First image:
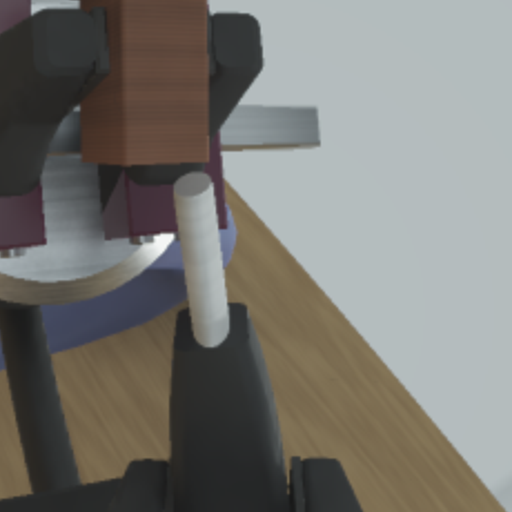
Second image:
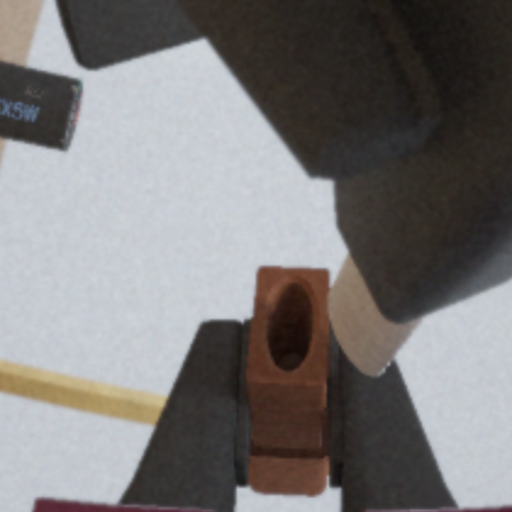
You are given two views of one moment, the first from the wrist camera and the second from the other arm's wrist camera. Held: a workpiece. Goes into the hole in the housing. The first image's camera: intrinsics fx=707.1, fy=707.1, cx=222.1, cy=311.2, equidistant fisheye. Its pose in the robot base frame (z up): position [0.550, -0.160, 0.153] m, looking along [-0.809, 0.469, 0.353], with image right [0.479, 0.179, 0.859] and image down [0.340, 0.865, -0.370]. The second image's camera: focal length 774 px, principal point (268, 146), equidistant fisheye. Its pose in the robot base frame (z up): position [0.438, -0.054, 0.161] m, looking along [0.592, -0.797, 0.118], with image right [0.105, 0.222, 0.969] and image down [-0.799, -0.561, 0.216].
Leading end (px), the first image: (192, 183)
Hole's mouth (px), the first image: (140, 161)
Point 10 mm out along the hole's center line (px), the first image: (143, 248)
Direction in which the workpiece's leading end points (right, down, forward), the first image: [-0.11, -0.90, -0.42]
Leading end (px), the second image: (354, 332)
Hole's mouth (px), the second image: (290, 322)
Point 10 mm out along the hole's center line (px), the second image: (290, 276)
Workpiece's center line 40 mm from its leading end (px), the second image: (476, 123)
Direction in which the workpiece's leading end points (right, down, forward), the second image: [-0.14, 0.59, 0.80]
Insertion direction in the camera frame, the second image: [0.02, 0.70, 0.71]
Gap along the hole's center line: 3 mm
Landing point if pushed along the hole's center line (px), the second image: (352, 345)
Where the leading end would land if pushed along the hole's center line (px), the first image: (192, 158)

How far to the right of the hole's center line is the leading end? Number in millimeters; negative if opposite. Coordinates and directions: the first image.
+6

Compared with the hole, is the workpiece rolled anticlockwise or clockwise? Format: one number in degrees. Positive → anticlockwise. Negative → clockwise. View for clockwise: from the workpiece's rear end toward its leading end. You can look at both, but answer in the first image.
+27

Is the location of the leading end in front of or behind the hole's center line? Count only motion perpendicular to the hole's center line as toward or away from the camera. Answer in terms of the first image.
Behind

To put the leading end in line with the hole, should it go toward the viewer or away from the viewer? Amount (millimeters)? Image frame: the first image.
Toward, 6 mm

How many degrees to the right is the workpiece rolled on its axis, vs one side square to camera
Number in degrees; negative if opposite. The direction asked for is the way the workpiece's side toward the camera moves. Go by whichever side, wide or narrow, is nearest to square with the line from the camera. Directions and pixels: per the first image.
-4

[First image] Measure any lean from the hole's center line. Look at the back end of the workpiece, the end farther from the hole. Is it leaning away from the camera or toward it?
Away

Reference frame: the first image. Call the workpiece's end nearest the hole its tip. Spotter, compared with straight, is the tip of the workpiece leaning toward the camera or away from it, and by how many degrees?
Toward the camera, 10°

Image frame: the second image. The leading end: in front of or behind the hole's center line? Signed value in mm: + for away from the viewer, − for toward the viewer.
-3

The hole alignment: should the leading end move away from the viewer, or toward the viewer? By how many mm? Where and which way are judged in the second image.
Away, 3 mm
